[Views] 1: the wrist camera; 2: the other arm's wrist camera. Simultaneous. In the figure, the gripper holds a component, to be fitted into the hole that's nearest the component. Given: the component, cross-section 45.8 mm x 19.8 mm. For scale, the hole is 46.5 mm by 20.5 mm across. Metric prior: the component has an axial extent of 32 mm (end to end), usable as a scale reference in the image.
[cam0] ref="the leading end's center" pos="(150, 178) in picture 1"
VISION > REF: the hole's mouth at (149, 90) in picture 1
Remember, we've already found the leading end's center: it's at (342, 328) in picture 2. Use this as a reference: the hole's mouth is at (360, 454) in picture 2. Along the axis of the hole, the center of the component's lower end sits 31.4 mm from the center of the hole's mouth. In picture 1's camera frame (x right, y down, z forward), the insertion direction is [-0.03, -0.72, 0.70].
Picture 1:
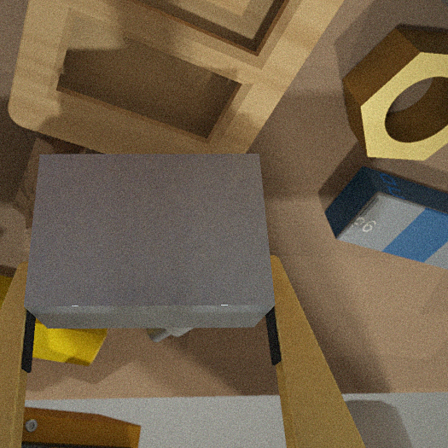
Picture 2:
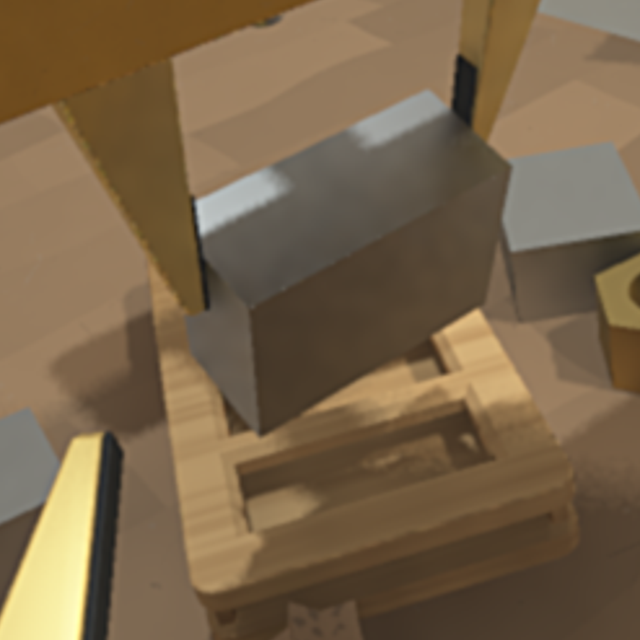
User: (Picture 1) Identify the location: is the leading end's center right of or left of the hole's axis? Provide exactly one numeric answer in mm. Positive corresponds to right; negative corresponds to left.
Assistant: -0.5

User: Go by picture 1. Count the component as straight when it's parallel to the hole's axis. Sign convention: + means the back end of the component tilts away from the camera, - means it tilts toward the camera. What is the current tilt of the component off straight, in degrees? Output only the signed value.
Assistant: +22

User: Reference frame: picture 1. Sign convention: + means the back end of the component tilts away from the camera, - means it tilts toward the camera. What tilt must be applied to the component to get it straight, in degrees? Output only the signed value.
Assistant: -22

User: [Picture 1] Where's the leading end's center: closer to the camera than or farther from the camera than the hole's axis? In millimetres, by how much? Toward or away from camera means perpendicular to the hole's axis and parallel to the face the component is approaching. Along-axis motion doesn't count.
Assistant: Farther, 5.5 mm

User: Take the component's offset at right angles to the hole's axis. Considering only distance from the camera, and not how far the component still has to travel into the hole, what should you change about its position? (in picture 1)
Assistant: Move it closer to the camera

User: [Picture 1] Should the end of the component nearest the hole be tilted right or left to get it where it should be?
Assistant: left

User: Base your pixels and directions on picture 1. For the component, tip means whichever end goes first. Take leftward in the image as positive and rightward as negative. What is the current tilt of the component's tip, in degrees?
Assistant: -2°

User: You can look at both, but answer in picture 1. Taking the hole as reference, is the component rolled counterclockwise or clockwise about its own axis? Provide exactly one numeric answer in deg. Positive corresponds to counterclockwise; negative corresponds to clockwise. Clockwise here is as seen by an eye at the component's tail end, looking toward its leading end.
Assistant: +23

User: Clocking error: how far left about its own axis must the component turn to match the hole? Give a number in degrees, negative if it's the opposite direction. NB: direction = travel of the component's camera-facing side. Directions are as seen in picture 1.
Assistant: -23
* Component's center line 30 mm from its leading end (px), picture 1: (150, 306)
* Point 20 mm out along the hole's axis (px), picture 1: (150, 130)
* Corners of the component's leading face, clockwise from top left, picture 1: (39, 154), (259, 153), (242, 198), (58, 198)
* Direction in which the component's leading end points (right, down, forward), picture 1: [-0.01, -0.93, 0.37]
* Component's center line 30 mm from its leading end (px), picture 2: (345, 201)
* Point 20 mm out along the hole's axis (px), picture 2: (339, 368)
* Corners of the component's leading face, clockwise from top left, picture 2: (190, 354), (413, 232), (485, 304), (260, 439)
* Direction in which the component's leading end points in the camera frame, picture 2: [-0.08, 0.55, 0.83]
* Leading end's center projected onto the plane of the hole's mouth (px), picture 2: (375, 469)
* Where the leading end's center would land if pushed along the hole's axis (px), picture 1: (148, 109)
